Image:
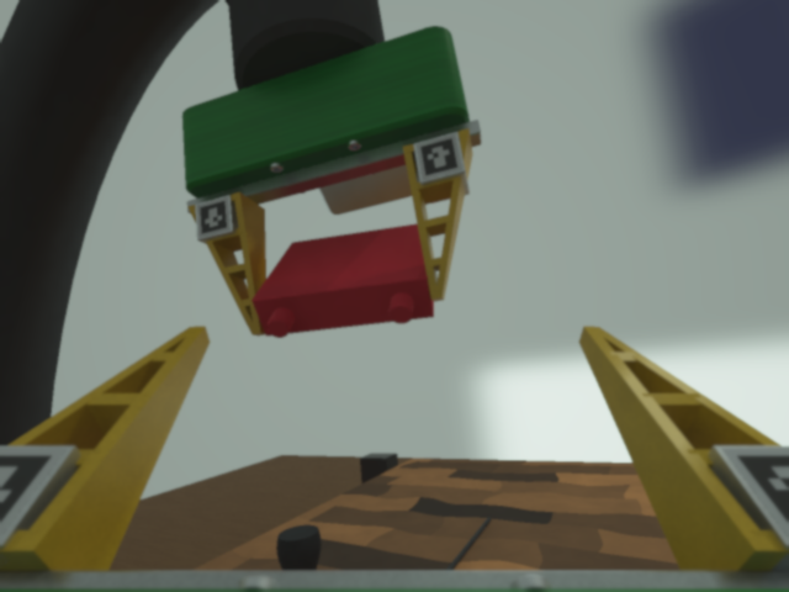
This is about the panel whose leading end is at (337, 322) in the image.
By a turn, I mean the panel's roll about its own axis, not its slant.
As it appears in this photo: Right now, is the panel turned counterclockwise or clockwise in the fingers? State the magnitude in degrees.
5° clockwise
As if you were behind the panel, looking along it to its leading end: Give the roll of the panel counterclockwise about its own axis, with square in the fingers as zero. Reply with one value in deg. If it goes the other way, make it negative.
+5
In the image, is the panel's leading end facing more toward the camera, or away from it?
toward
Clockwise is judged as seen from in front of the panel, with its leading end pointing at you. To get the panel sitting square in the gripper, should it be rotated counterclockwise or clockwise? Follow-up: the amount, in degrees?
5° counterclockwise
